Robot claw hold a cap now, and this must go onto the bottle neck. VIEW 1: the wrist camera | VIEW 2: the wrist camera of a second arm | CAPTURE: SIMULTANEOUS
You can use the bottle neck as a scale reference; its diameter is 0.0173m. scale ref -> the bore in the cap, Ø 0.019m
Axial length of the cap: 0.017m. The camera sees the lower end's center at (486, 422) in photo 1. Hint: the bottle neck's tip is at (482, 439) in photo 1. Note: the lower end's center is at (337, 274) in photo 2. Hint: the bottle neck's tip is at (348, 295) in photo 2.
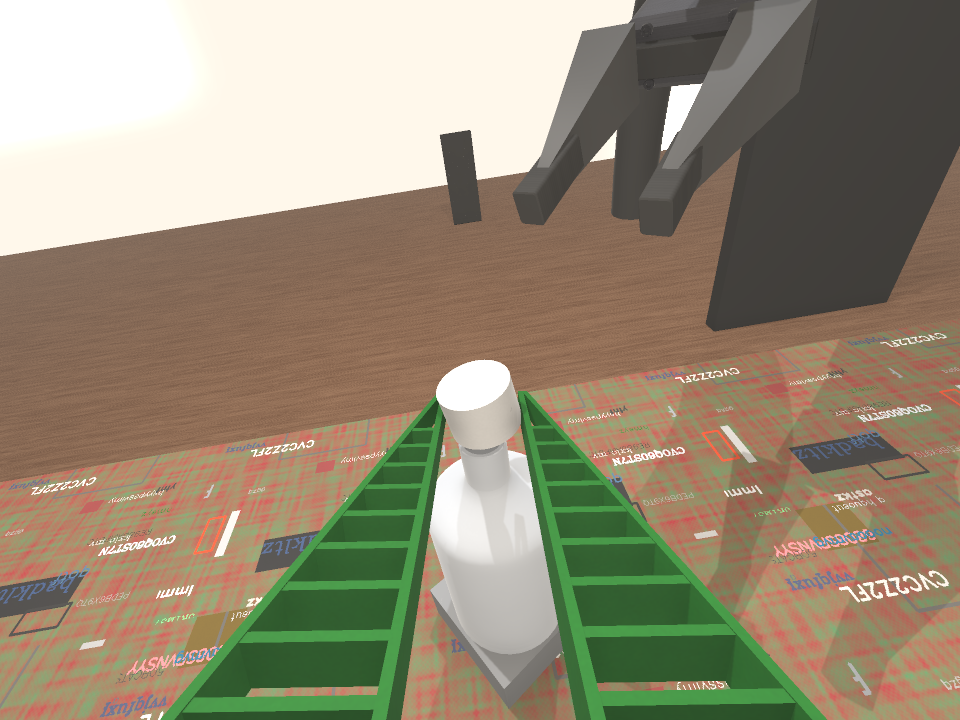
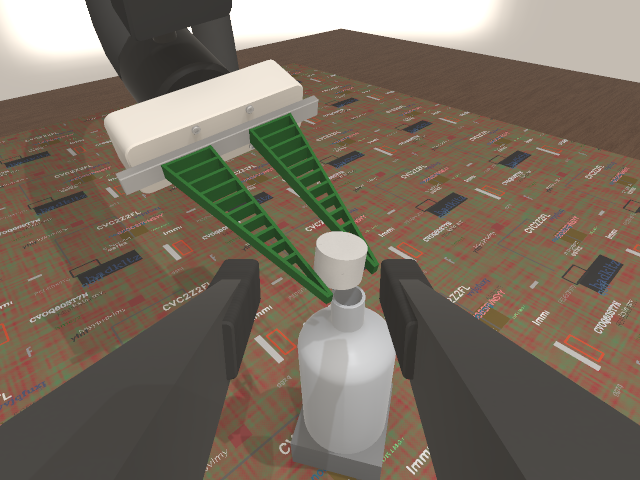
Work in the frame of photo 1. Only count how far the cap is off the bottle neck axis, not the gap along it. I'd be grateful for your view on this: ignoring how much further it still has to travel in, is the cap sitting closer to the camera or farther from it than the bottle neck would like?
closer

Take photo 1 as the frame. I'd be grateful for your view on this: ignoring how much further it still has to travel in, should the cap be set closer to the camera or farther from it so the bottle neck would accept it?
farther

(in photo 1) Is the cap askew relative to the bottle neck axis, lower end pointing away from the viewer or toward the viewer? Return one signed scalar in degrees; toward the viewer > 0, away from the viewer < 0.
1

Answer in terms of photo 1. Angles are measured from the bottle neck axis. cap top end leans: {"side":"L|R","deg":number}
{"side":"L","deg":8}

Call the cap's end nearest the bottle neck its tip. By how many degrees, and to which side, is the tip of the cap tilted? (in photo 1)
8° to the right
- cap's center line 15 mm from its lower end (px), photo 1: (474, 388)
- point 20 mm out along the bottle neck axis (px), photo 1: (474, 397)
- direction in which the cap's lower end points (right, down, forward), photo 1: [0.26, 0.78, 0.56]
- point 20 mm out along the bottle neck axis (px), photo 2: (349, 265)
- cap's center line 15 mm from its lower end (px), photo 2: (341, 248)
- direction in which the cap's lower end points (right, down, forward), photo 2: [-0.10, 0.84, 0.54]
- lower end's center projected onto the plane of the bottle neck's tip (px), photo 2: (337, 292)
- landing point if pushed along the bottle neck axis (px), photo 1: (490, 448)
